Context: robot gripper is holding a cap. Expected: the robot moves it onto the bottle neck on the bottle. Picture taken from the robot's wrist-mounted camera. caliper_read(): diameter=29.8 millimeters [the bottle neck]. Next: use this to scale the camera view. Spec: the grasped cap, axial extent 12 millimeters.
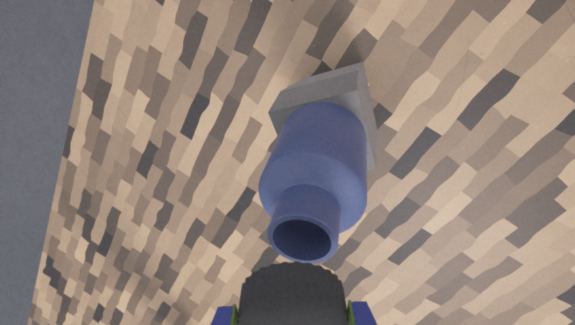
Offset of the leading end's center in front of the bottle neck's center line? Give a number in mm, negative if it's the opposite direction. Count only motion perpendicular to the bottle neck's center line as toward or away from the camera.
-2
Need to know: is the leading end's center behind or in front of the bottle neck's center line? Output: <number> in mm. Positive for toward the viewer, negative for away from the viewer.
-2
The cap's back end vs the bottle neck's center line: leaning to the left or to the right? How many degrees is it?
12° right
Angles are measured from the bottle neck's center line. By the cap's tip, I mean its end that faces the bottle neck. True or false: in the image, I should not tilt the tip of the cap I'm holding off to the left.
True
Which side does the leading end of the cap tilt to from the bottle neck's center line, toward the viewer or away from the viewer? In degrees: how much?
0°
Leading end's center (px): [292, 292]
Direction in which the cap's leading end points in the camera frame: [-0.01, -0.60, 0.80]
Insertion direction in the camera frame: [0.20, -0.56, 0.80]
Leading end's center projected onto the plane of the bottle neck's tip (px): [302, 244]
